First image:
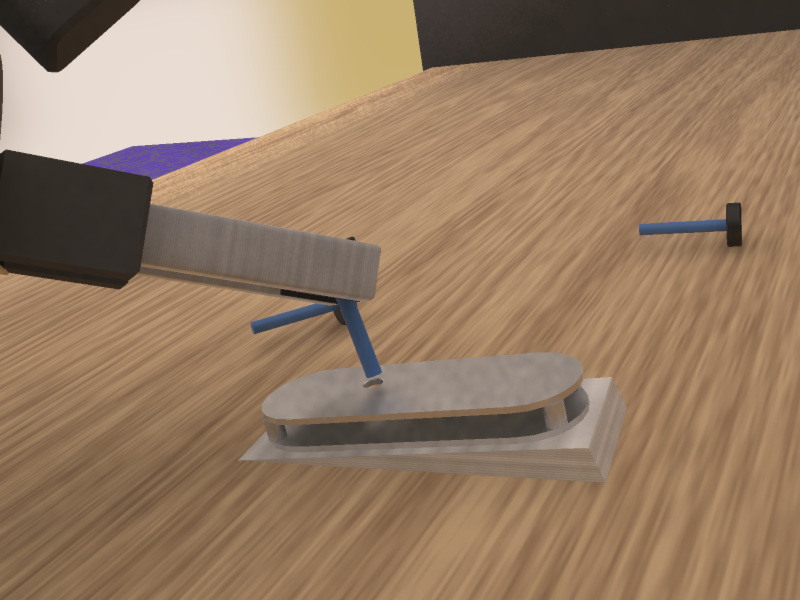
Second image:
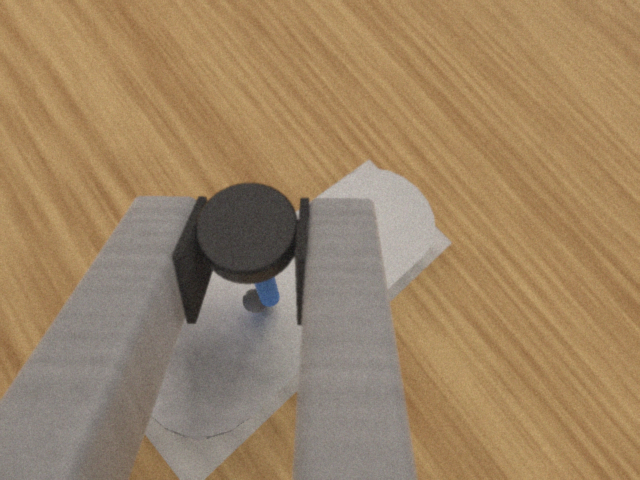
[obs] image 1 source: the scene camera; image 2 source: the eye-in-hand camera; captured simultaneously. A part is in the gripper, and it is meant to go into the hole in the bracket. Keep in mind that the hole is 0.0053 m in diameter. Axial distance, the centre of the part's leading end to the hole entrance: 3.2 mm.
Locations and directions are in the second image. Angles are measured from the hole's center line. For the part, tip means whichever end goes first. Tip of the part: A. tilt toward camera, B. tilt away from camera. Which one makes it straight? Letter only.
A

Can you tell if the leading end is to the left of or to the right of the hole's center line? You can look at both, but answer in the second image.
right

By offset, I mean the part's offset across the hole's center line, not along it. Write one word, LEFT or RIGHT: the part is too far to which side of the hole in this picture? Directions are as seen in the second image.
RIGHT

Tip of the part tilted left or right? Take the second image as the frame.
Right

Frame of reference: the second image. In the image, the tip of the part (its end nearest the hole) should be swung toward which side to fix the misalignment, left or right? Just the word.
left
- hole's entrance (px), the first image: [373, 383]
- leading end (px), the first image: [374, 374]
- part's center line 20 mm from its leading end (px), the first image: [346, 302]
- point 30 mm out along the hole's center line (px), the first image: [343, 275]
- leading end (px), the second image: [269, 297]
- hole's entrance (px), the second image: [255, 300]
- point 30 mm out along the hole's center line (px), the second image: [275, 244]
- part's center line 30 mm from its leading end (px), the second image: [250, 239]
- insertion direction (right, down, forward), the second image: [-0.24, 0.43, 0.87]
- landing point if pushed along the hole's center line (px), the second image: [267, 301]
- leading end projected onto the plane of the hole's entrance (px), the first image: [377, 385]

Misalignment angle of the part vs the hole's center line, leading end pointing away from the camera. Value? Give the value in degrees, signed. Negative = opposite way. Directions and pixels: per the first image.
-12.8

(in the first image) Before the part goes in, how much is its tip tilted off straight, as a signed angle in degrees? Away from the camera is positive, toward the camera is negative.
-12.8°
